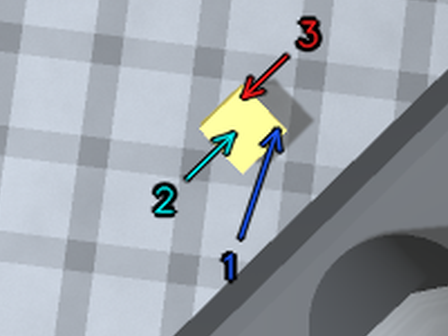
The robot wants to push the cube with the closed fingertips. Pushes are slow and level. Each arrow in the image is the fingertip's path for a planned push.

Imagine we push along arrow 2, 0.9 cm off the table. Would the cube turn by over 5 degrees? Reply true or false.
false
